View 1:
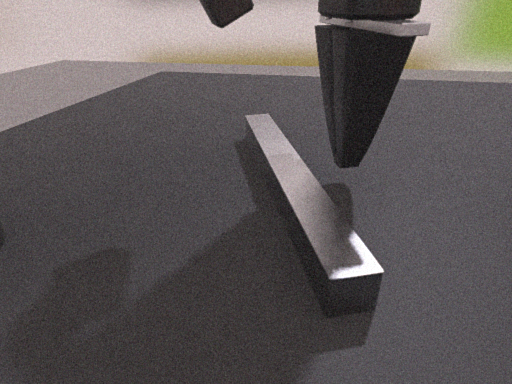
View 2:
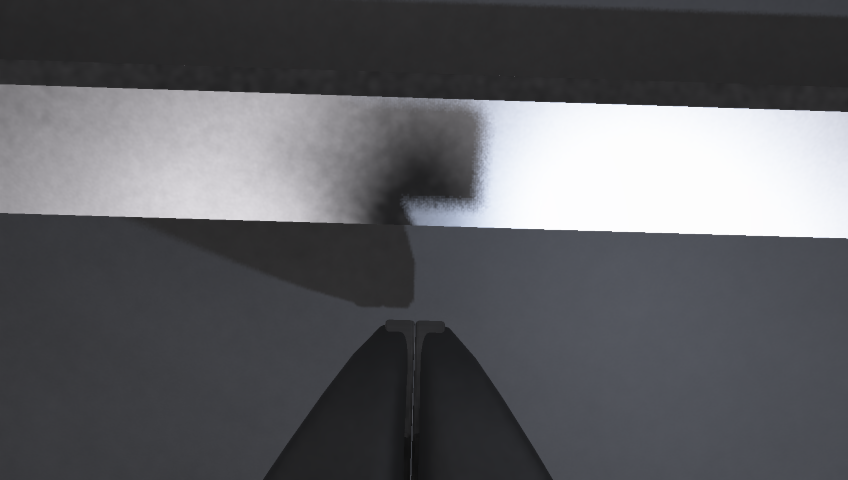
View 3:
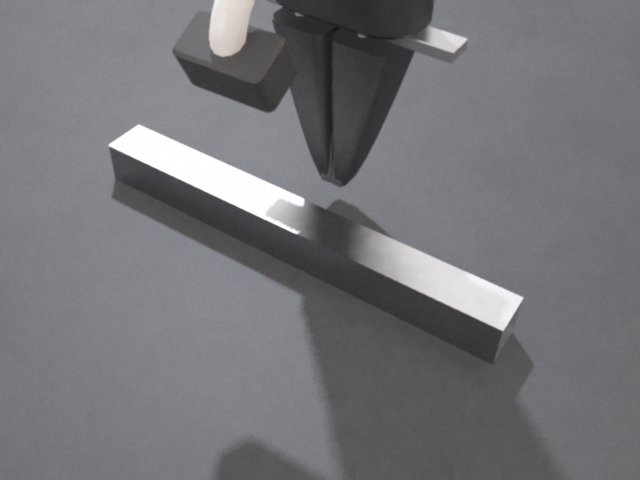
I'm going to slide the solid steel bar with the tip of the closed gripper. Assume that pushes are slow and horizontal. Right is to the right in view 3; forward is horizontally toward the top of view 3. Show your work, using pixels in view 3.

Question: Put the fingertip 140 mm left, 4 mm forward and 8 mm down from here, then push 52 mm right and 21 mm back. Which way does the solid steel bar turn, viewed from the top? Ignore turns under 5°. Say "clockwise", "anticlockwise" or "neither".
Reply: Center of mass: (296, 231)
Path: (93, 175) to (178, 202)
The line of the push goes through the center of mass.
That leaves almost no lever to turn it.
Answer: neither
